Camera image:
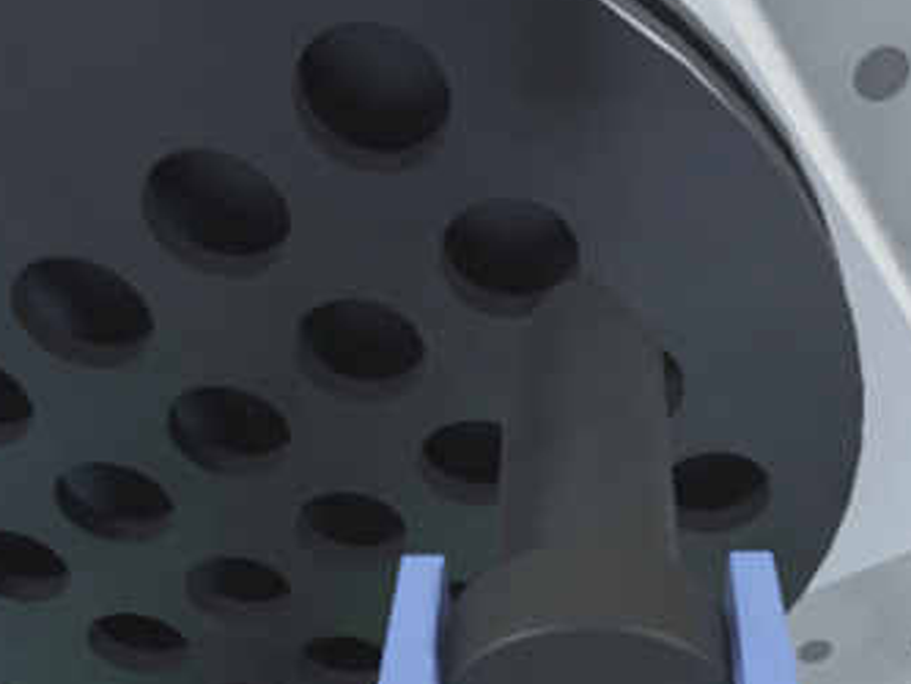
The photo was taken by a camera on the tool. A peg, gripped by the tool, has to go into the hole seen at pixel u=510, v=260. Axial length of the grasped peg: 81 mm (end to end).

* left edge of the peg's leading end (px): [549, 304]
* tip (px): [584, 305]
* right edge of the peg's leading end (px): [618, 307]
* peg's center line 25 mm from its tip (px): [585, 406]
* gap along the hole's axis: 32.5 mm
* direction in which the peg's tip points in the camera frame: [0.00, -0.76, 0.66]
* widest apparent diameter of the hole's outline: 142 px
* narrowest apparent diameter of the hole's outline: 120 px
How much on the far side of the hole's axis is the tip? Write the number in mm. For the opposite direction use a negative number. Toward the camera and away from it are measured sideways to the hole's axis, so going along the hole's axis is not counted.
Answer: -14.0
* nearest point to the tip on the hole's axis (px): [503, 369]
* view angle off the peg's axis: 36 deg
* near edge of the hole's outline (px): [510, 197]
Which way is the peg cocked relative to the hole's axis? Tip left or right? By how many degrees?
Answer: 0 deg
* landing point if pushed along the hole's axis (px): [583, 197]
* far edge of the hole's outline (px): [510, 318]
